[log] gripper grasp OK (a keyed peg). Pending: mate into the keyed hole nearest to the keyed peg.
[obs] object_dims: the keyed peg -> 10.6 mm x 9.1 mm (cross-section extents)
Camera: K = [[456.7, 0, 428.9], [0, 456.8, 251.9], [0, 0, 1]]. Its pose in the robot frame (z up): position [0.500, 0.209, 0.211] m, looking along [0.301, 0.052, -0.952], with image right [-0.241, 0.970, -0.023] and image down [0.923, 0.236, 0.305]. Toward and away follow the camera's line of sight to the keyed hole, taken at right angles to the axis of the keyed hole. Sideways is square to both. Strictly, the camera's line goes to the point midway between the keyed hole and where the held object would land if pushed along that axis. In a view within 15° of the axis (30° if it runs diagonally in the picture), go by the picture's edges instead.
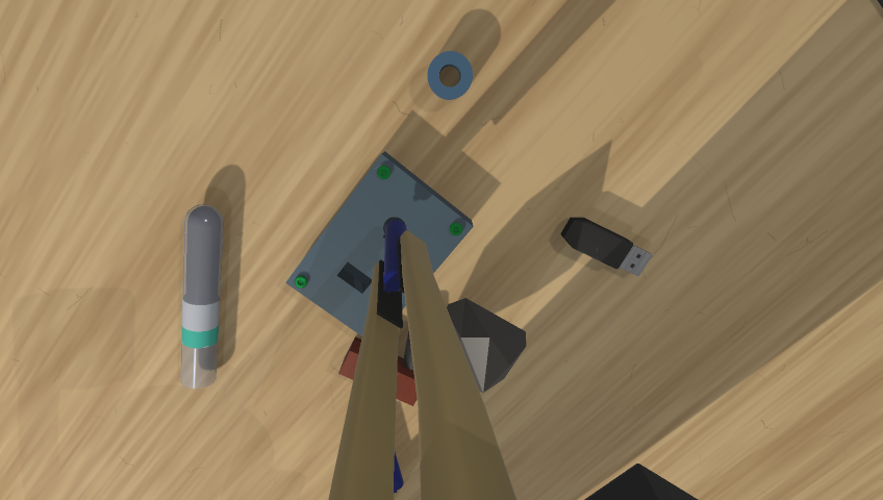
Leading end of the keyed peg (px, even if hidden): [396, 229]
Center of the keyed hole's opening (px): [394, 228]
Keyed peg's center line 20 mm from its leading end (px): [396, 251]
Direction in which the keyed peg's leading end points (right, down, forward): [-0.07, -0.48, 0.87]
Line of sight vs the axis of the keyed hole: 16 degrees
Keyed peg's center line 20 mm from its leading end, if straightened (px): [391, 242]
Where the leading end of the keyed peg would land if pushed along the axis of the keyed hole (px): [398, 222]

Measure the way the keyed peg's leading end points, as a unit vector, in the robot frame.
[-0.16, -0.14, -0.98]

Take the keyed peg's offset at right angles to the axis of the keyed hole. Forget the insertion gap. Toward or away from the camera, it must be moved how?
Away from the camera

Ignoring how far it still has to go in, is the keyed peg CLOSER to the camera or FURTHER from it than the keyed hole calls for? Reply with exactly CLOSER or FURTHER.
CLOSER

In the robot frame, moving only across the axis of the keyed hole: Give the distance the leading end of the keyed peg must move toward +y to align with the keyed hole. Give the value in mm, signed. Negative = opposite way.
-1.0

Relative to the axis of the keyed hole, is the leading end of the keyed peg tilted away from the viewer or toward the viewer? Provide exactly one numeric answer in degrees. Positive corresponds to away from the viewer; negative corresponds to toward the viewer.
-9

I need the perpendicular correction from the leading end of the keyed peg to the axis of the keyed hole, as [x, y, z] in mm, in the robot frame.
[2.8, -1.0, 0.0]

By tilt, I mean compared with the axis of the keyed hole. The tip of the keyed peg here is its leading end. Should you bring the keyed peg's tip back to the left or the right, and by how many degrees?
The right, 9°

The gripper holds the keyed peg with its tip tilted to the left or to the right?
The tip is tilted to the left.
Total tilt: 12 degrees
